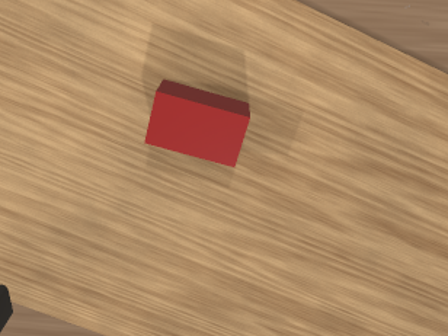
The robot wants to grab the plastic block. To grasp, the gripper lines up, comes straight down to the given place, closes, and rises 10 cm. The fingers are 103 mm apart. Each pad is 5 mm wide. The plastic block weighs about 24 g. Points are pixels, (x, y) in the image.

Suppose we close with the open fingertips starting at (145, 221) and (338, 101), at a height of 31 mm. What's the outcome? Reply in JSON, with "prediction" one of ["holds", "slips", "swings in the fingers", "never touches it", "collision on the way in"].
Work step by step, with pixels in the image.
Way in: clear.
Between the pads: nothing. They close 5 mm short of it.
Answer: {"prediction": "never touches it"}
